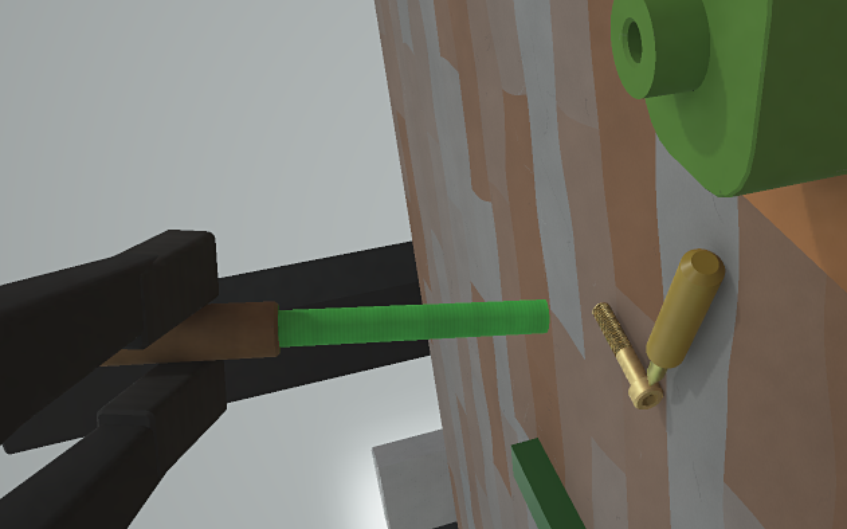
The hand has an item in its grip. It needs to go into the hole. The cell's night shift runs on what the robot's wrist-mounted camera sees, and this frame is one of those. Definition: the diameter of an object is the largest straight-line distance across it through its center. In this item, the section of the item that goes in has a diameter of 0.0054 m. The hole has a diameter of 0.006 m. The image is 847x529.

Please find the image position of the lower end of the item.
[545, 316]

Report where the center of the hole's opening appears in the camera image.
[631, 42]

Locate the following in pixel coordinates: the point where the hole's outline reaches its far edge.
[624, 47]

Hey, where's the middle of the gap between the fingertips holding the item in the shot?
[197, 323]

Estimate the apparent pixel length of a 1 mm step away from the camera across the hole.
2.8

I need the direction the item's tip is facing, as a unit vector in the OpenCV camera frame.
[0.95, -0.03, 0.30]

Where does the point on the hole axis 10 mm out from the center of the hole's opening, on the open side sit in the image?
[567, 51]

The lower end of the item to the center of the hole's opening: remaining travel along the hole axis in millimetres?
17 mm

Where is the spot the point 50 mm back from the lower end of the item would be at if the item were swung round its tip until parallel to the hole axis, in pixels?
[210, 393]

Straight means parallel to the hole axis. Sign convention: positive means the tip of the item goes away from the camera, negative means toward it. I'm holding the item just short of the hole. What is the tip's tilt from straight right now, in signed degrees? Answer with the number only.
-2

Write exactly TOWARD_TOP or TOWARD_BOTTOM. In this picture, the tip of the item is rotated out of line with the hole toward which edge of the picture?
TOWARD_BOTTOM

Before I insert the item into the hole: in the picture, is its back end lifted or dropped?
Lifted

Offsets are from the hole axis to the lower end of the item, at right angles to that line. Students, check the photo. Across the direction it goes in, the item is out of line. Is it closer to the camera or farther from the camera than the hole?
Farther

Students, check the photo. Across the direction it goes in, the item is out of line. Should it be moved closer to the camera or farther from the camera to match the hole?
Closer

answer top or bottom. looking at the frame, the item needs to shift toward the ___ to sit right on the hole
top

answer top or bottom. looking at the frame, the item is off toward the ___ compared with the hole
bottom
